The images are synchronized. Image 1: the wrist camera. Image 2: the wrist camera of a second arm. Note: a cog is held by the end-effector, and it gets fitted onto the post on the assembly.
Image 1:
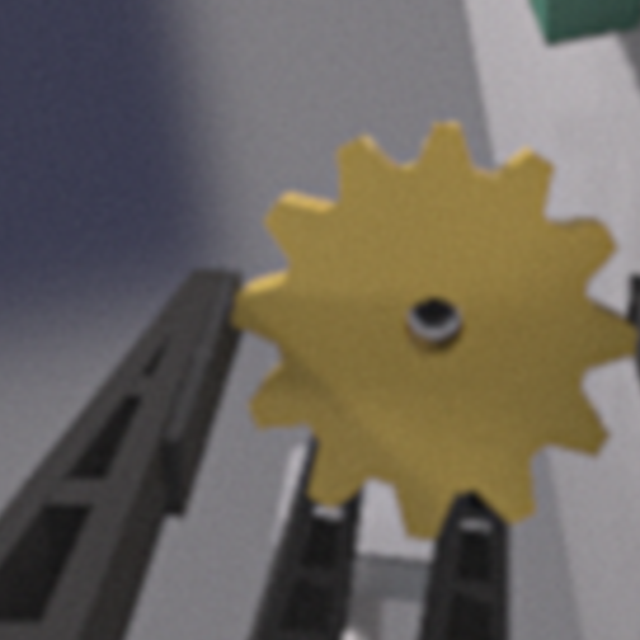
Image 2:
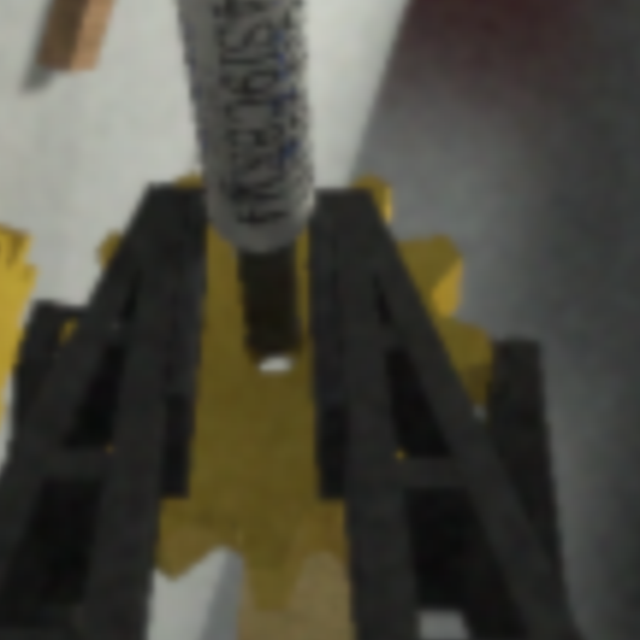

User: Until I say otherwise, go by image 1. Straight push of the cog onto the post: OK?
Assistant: Yes. It's lined up and straight, so slide it straight on.
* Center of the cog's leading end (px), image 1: (434, 308)
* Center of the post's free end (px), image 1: (434, 307)
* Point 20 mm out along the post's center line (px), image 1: (434, 334)
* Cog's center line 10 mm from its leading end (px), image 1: (434, 322)
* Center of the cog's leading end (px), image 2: (274, 340)
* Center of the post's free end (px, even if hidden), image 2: (273, 335)
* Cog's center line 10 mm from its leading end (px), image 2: (278, 376)
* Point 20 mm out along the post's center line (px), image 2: (280, 404)
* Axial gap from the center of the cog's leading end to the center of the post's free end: 1.3 mm
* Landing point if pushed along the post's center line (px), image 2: (273, 335)
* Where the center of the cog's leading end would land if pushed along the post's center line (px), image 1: (434, 307)
